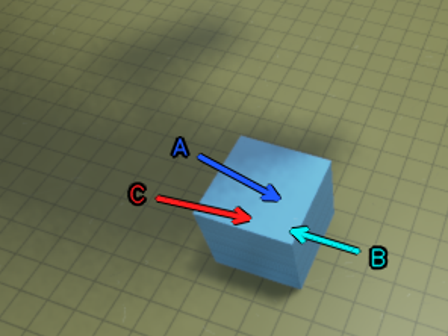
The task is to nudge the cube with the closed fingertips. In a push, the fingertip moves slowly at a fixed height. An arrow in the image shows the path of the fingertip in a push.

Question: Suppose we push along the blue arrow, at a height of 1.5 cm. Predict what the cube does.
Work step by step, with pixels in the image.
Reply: The push goes from [200, 156] to [277, 198].
In the image, it goes mostly right.
The center of mass is at [271, 213]. Projected to the push's height, it's at [273, 222].
The push's line passes above the center of mass.
Pushing right, above the center of mass, turns it clockwise.
Answer: It slides, and turns clockwise by about 35° (seen from above).
